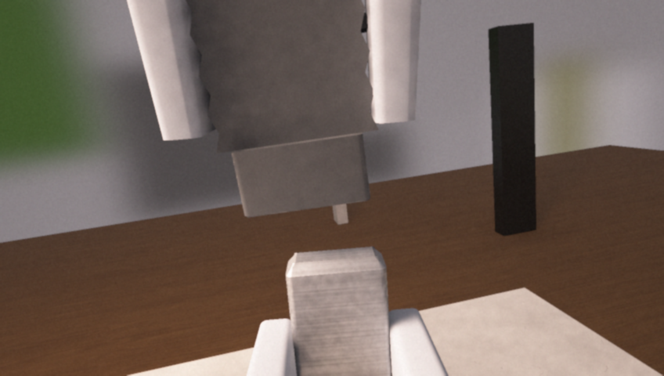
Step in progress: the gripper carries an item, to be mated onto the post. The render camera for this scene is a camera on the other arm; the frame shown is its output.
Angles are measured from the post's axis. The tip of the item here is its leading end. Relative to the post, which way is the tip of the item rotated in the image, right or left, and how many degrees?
Right, 3.8 degrees
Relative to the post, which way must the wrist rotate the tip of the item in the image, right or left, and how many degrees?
Left, 3.8 degrees
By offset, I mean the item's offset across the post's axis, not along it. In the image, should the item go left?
No
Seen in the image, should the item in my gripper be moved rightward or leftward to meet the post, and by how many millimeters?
Rightward, 4 mm
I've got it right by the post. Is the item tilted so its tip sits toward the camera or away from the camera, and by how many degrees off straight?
Tip away from the camera, 3.9°
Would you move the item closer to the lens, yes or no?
Yes
